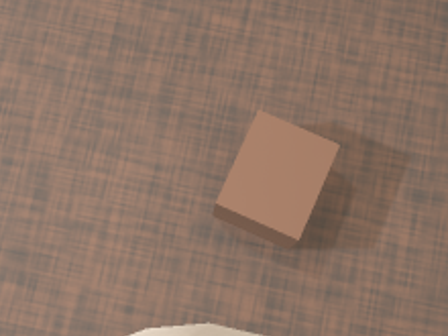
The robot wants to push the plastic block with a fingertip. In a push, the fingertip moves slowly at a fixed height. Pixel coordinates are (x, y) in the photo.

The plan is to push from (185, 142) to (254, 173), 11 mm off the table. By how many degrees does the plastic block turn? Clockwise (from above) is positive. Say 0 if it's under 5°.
0
